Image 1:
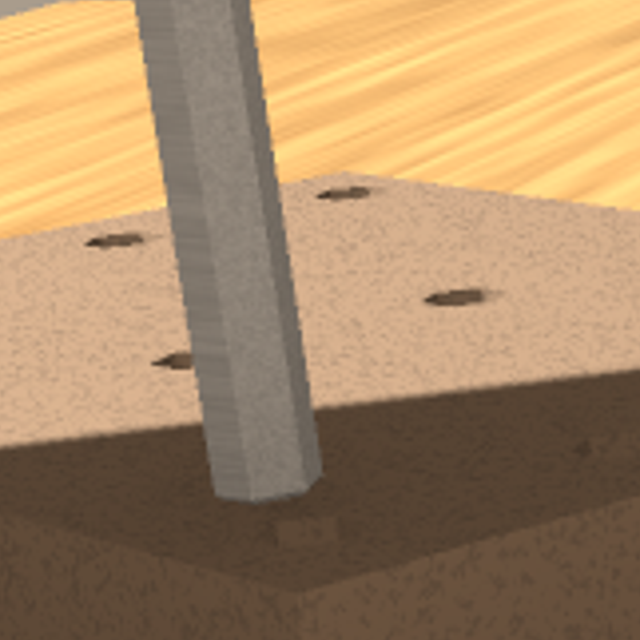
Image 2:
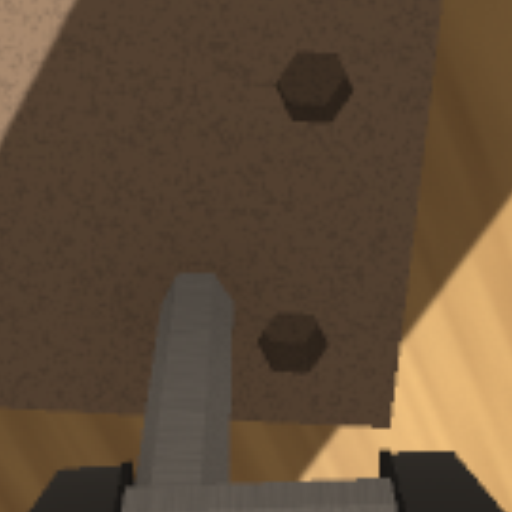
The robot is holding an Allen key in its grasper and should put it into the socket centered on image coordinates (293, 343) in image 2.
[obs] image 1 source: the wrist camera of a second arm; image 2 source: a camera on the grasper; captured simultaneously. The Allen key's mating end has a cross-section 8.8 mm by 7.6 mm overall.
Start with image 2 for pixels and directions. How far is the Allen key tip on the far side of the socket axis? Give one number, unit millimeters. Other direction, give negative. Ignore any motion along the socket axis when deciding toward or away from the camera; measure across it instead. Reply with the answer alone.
-6.2

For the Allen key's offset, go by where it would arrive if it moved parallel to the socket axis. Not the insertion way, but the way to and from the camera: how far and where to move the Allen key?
6.2 mm farther from the camera

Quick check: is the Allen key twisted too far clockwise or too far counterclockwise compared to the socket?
counterclockwise

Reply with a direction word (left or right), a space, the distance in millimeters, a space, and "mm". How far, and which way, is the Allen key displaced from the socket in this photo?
left 11.7 mm

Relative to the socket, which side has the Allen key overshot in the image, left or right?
Left

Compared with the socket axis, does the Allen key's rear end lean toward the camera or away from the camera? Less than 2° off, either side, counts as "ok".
away

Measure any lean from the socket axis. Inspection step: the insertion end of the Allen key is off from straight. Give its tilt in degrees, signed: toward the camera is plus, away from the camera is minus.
3°
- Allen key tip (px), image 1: (270, 490)
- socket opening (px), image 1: (310, 531)
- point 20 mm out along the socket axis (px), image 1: (283, 274)
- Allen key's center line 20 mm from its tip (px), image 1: (231, 245)
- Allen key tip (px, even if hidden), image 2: (197, 300)
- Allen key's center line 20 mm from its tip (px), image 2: (191, 370)
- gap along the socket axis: 0.3 mm
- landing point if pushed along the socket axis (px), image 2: (197, 300)
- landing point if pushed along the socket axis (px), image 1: (270, 494)

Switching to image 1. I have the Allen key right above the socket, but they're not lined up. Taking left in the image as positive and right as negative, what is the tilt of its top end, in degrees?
3°

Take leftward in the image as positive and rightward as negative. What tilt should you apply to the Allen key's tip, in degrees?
3°
